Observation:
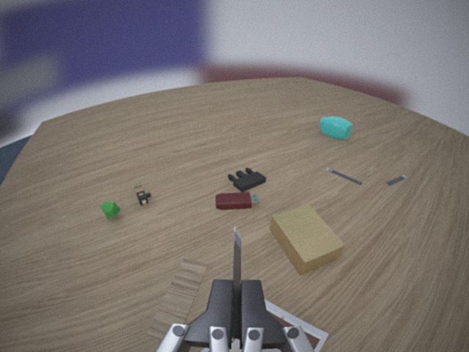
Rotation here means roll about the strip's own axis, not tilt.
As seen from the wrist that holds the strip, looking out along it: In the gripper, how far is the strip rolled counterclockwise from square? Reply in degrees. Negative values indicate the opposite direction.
22.6
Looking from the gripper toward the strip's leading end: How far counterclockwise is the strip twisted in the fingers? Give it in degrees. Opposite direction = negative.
22.6
